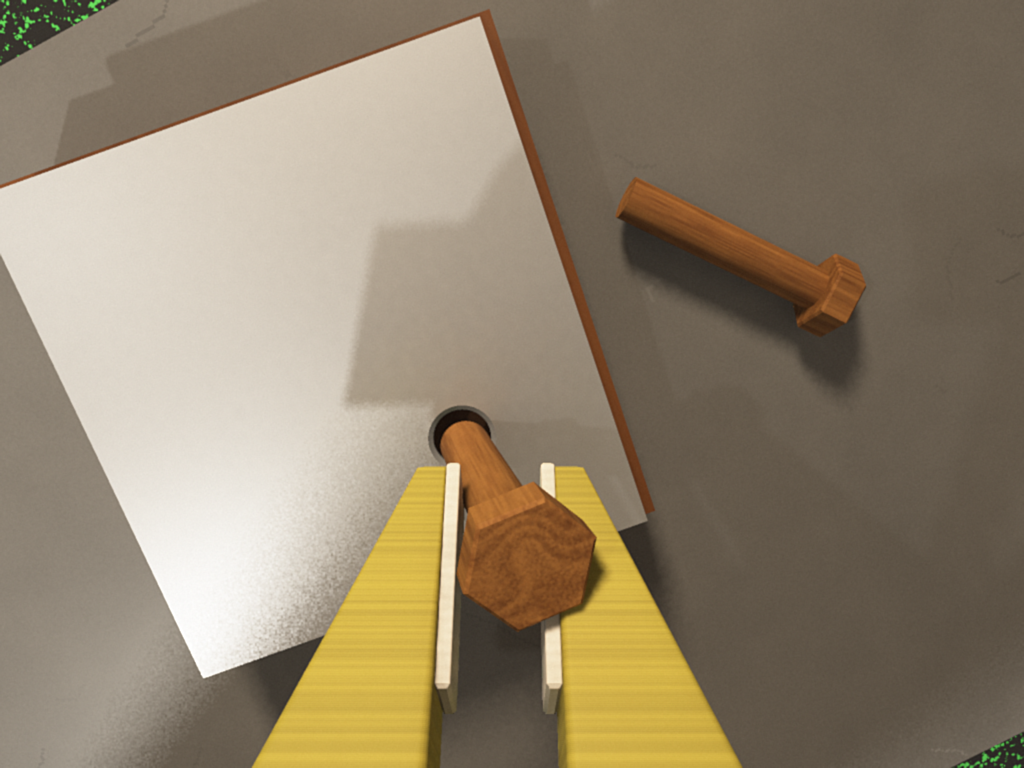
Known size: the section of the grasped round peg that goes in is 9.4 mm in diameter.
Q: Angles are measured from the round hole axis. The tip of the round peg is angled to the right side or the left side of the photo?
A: It is angled to the left side.

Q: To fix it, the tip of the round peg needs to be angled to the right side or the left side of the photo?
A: It needs to be angled to the right side.

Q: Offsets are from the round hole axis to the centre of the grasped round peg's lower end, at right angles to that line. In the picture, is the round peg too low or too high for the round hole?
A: It's too low in the picture.
